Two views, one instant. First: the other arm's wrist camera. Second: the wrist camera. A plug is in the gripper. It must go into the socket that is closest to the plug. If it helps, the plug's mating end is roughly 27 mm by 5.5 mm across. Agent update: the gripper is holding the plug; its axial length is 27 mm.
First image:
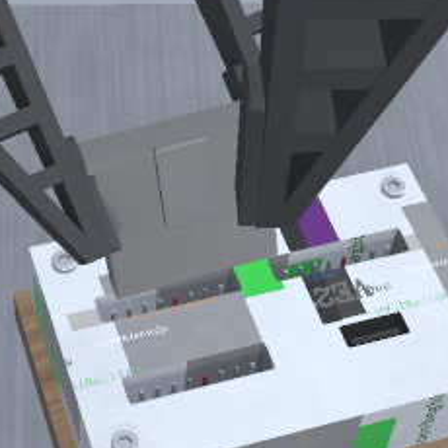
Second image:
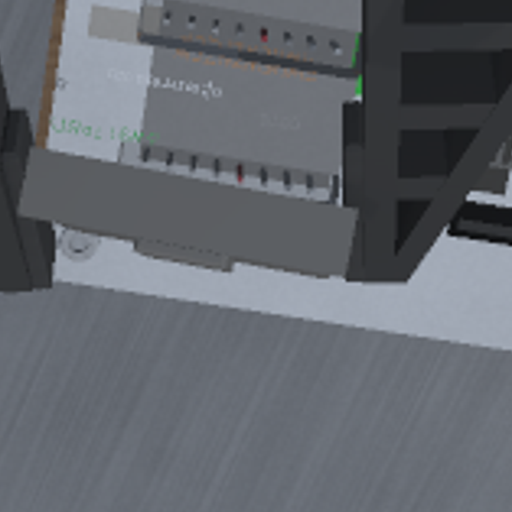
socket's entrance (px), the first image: (198, 373)
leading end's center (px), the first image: (193, 267)
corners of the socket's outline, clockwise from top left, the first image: (120, 377), (264, 342), (275, 368), (129, 405)
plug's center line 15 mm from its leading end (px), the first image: (183, 194)
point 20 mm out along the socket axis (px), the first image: (205, 310)
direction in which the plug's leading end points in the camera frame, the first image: [0.14, 0.78, 0.61]
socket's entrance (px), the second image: (228, 180)
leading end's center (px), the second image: (205, 229)
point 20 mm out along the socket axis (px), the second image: (228, 216)
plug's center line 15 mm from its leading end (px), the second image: (196, 220)
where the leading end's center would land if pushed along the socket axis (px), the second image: (209, 169)
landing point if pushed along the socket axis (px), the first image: (183, 372)
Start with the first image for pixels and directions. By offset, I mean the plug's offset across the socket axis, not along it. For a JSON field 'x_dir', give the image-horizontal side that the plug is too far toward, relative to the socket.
left
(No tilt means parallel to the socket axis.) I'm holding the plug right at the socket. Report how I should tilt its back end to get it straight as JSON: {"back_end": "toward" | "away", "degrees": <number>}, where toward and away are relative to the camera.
{"back_end": "toward", "degrees": 13}
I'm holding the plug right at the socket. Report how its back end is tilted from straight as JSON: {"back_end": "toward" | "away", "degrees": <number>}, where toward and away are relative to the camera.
{"back_end": "away", "degrees": 13}
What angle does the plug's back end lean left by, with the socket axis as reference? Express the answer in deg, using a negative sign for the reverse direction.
11
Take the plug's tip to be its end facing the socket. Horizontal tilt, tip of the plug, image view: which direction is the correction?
Left
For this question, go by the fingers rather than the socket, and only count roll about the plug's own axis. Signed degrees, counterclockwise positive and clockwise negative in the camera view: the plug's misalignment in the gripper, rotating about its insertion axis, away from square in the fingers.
-12°
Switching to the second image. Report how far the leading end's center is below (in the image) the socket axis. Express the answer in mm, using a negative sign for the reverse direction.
-1.4
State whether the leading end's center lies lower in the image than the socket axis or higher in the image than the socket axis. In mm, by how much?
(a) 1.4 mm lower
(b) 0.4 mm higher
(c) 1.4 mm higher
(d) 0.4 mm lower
c
